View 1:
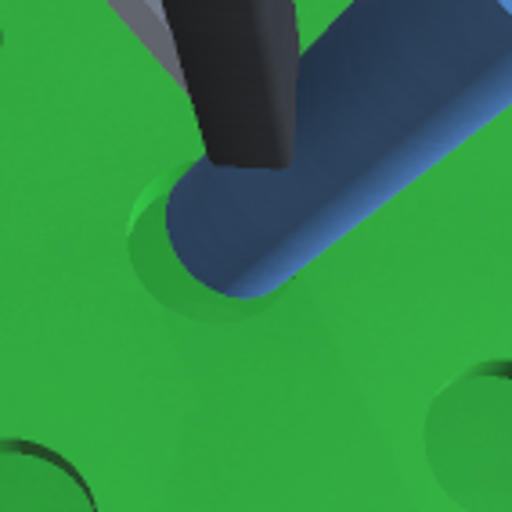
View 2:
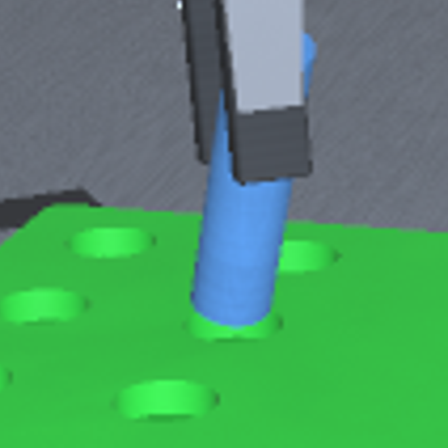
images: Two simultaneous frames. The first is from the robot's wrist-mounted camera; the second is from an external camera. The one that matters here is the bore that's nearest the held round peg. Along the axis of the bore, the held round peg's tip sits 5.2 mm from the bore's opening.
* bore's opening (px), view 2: [233, 323]
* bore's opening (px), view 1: [214, 241]
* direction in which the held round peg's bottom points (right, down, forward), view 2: [-0.09, 0.72, 0.69]
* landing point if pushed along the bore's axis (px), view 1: [227, 248]

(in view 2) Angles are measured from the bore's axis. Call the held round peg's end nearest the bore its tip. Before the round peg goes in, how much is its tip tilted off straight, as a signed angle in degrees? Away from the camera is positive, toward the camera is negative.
+18.8°
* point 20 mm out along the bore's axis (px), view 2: [231, 221]
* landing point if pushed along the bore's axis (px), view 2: [231, 326]
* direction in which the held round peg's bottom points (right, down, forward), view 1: [-0.53, 0.19, 0.83]
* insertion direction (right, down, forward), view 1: [-0.20, 0.15, 0.97]
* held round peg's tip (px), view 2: [231, 300]

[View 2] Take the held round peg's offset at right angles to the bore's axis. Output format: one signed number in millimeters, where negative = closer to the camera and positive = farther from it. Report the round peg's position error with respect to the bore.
-1.6
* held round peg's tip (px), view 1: [231, 230]
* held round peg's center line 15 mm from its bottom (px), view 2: [241, 236]

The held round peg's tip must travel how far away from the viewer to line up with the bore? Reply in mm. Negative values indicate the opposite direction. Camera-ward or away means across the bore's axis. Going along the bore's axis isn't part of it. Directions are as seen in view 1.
+0.5

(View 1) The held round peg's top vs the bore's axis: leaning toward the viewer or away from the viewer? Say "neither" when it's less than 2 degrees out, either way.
away

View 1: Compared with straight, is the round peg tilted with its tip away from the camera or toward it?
It's tilted with its tip toward the camera.
